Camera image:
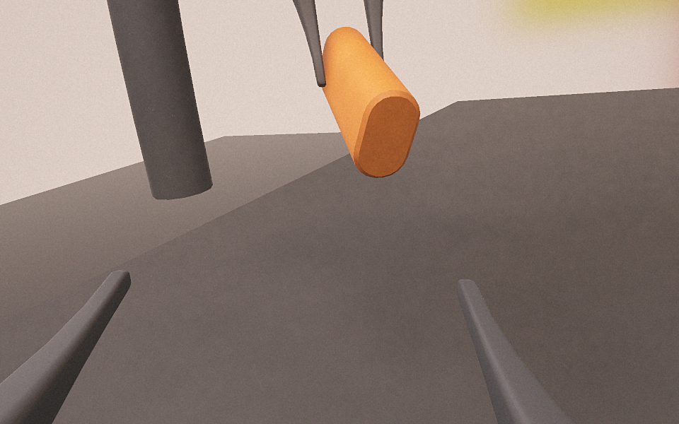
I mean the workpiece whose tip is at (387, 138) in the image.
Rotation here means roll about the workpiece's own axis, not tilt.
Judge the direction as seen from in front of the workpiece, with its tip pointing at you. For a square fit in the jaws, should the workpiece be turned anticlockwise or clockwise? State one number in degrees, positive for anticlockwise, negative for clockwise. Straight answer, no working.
18
